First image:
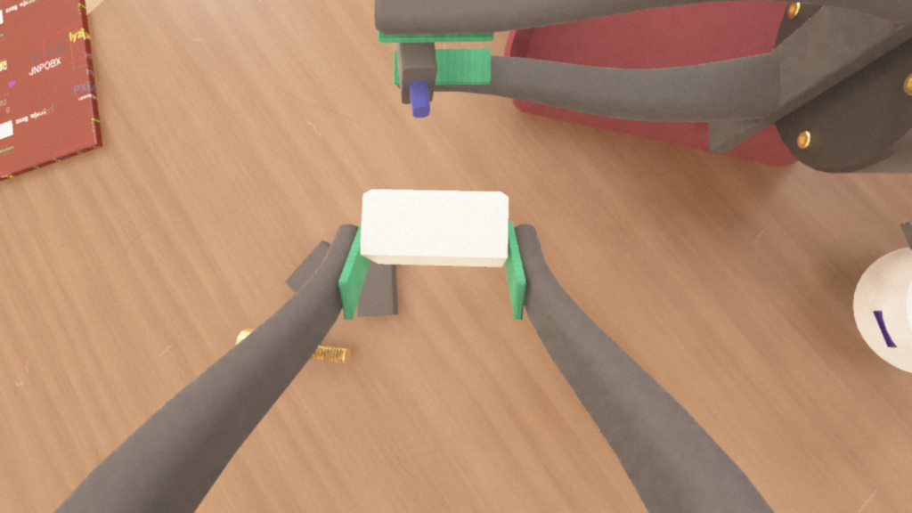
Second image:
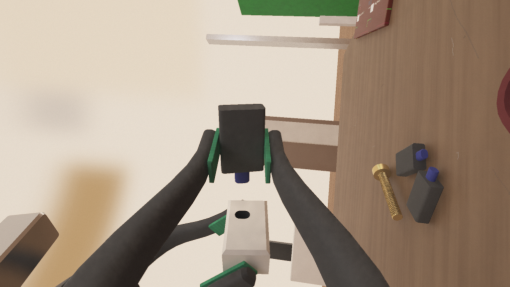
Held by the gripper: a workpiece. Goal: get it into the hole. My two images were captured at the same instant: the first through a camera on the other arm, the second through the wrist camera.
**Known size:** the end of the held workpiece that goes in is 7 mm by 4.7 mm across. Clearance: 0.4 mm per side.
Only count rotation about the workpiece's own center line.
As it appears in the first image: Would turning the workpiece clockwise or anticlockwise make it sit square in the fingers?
anticlockwise
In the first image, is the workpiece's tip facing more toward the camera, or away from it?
toward
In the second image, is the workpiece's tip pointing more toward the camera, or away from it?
away
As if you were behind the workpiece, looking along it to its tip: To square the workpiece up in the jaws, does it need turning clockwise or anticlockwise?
clockwise
